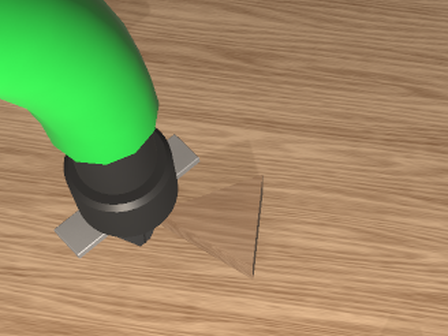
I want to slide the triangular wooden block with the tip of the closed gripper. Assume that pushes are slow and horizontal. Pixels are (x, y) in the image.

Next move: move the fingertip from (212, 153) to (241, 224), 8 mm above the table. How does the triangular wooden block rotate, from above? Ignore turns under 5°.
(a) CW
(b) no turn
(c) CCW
a
